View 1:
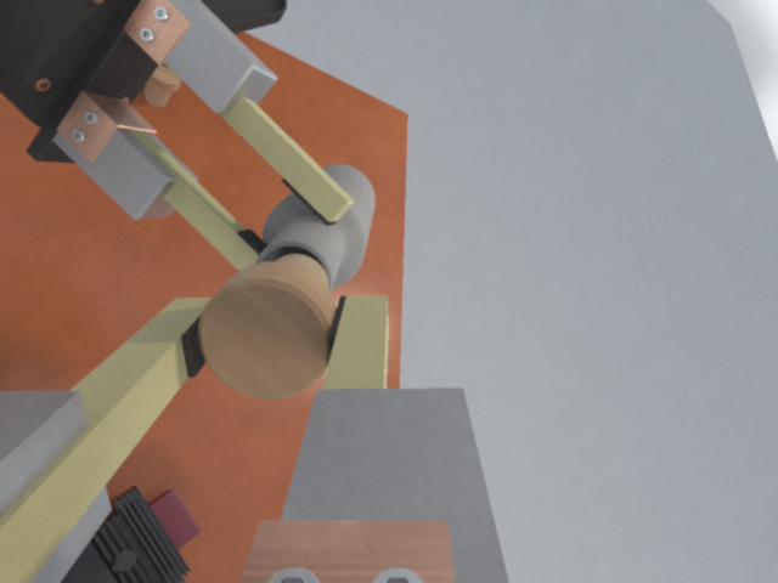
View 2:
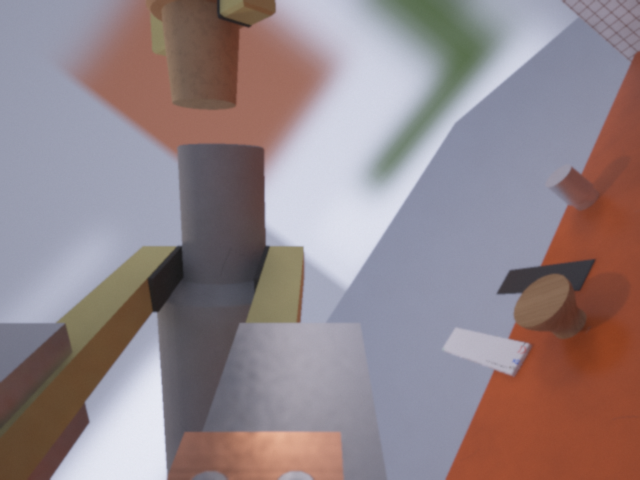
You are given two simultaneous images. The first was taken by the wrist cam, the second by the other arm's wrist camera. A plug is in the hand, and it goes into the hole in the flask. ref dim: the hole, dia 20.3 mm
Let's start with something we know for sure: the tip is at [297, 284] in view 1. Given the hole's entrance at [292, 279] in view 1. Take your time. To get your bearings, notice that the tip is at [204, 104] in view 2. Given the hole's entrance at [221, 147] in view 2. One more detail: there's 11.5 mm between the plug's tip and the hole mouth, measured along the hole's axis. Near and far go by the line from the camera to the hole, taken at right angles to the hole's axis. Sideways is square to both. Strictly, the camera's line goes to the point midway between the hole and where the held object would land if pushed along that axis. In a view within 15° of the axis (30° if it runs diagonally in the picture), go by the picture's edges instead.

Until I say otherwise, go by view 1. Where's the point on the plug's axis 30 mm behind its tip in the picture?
[271, 331]
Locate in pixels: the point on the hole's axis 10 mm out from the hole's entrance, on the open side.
[285, 291]
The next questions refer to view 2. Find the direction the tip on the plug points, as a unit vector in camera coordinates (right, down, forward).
[0.00, 0.99, 0.14]
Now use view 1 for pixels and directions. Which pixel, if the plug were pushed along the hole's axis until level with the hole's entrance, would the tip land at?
[304, 270]
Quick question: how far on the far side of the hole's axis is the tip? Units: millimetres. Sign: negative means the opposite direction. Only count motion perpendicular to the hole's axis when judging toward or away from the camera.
-4.2
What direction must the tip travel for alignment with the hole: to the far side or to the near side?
Far side
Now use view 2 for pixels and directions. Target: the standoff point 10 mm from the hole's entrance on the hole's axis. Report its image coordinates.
[220, 109]
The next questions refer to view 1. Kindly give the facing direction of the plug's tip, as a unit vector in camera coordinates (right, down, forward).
[0.01, -0.35, 0.94]
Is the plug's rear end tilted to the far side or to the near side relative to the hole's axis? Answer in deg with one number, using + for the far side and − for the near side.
0
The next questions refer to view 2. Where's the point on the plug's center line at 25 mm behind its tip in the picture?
[201, 7]
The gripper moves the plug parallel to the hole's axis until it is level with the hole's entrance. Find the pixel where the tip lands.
[206, 147]
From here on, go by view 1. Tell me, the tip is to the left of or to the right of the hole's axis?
Right
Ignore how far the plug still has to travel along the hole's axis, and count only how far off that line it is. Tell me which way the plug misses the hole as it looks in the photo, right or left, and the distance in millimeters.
Right, 1.8 millimeters
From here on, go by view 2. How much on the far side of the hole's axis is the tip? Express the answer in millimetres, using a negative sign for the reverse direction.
2.0
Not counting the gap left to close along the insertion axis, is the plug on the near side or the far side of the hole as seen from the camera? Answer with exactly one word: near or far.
far
